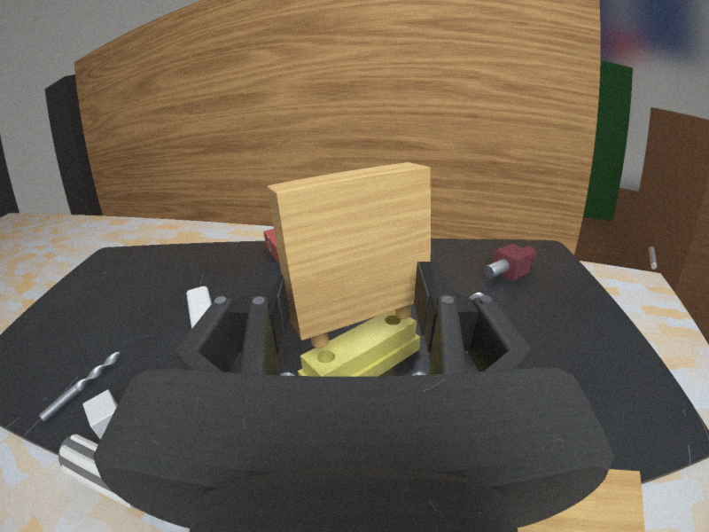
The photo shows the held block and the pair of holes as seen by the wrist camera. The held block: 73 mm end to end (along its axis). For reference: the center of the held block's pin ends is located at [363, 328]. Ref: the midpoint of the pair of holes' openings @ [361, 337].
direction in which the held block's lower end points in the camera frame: [0.08, 0.89, 0.44]
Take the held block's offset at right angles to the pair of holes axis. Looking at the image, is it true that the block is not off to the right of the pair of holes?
No
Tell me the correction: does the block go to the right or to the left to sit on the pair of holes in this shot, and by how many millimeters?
To the left, 1.2 millimeters
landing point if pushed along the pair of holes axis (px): [364, 346]
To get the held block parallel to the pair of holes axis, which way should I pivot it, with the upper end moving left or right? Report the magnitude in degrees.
right, 2°
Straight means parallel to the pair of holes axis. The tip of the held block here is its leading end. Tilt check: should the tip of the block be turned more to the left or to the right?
left
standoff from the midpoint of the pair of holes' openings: 1.09 cm
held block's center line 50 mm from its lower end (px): [355, 228]
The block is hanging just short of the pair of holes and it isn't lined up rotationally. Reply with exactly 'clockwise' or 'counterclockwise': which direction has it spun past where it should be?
clockwise
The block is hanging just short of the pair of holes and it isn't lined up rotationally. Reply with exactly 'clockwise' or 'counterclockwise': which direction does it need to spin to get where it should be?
counterclockwise
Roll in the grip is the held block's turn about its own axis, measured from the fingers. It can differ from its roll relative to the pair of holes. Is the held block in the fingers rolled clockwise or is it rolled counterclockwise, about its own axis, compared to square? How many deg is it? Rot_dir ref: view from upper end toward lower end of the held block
counterclockwise, 25°
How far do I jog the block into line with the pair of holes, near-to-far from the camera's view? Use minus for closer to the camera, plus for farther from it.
+6.7 mm
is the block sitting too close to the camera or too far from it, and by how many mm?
too close to the camera, 6.7 mm
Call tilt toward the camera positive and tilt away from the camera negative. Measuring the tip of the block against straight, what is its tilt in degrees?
+3°
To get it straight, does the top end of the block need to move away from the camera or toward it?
Toward
